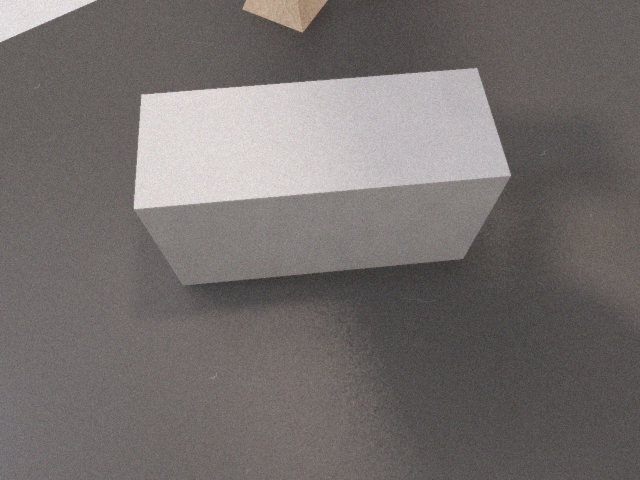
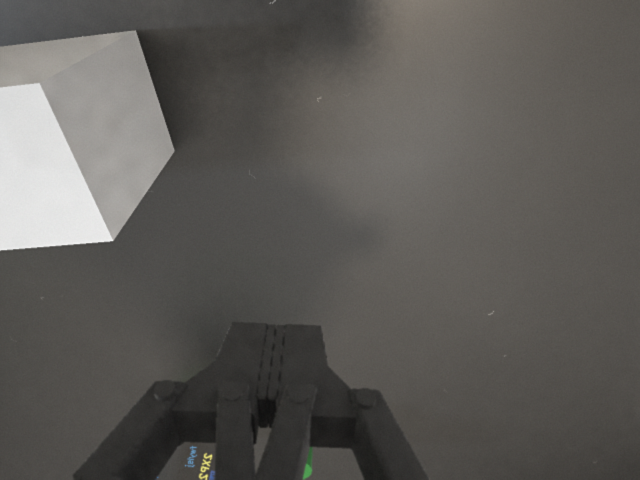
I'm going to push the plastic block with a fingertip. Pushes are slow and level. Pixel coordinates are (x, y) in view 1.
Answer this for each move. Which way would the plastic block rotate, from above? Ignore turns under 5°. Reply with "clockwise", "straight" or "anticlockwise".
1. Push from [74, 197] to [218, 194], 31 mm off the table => straight
